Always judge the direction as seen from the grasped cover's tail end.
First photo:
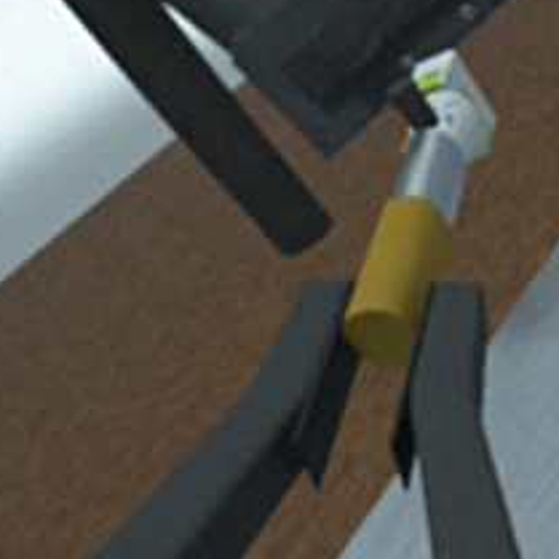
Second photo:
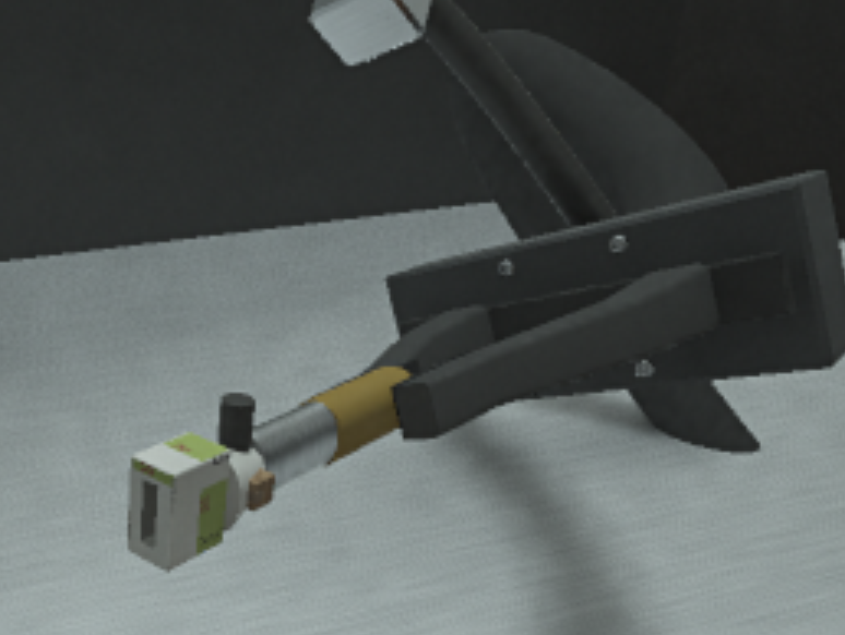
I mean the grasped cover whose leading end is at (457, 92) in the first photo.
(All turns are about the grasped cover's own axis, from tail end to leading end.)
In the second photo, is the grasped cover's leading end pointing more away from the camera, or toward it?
toward
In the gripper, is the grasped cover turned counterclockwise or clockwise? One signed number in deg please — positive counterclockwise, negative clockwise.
24
